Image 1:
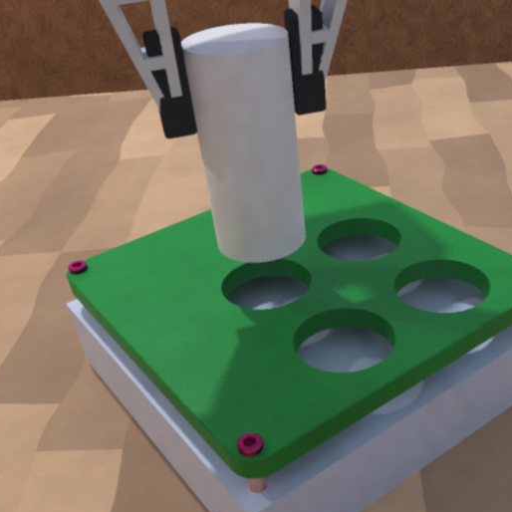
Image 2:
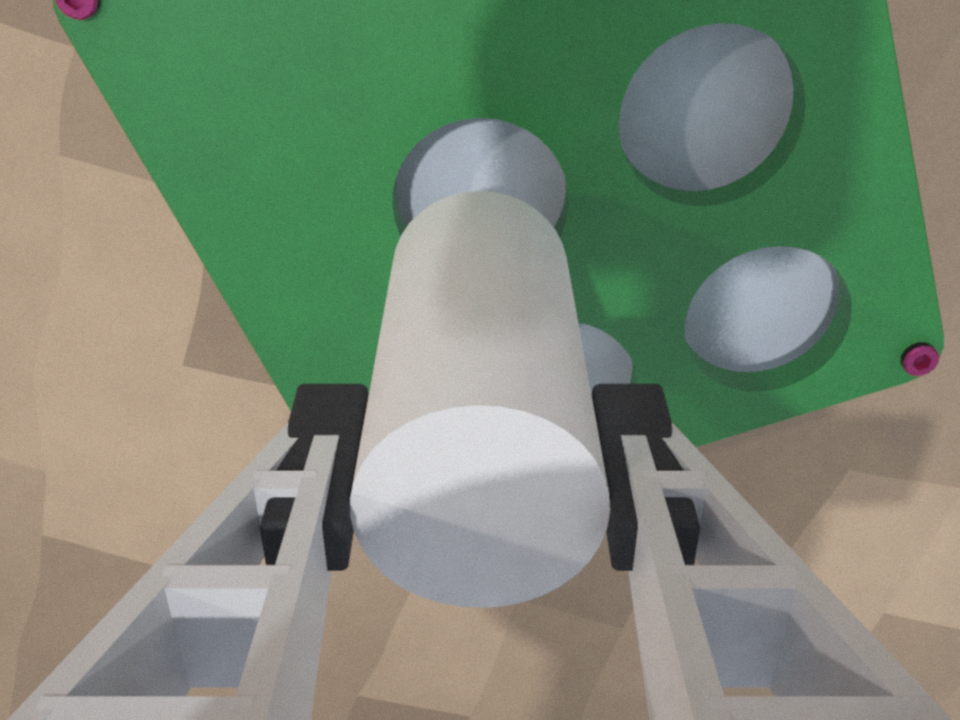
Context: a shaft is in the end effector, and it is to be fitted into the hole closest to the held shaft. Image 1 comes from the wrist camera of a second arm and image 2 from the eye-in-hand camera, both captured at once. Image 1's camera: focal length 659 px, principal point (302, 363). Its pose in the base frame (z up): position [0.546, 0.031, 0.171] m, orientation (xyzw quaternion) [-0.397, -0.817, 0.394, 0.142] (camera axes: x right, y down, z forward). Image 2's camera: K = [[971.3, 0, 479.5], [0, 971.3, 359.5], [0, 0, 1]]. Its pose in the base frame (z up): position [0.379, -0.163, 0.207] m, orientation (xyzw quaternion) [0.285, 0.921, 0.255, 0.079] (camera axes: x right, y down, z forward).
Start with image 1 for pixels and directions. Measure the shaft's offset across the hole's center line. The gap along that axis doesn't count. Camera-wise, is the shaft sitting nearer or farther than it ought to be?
nearer

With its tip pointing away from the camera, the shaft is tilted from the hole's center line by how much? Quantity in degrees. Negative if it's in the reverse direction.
0

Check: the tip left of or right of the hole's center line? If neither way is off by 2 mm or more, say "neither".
neither

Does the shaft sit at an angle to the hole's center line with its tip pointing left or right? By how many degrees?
0 deg

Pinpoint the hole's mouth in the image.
(266, 282)

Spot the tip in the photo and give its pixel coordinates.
(261, 238)

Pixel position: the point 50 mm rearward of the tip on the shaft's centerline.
(239, 77)

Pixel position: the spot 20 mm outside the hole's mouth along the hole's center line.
(259, 231)

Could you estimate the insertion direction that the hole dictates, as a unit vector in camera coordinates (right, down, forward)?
[0.08, 0.76, 0.65]

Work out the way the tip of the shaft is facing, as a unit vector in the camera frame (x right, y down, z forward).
[0.08, 0.76, 0.65]

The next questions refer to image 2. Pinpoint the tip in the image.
(479, 273)

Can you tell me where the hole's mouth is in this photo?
(480, 205)

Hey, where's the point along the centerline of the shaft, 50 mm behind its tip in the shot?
(479, 459)

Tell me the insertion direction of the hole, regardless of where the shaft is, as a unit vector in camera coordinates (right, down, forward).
[0.00, -0.51, 0.86]

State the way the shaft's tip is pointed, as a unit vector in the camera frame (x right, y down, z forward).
[0.00, -0.51, 0.86]

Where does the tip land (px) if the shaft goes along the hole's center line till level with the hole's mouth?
(479, 226)

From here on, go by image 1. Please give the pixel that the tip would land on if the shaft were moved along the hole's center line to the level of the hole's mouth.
(268, 288)

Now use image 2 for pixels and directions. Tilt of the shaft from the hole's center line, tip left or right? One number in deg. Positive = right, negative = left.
0
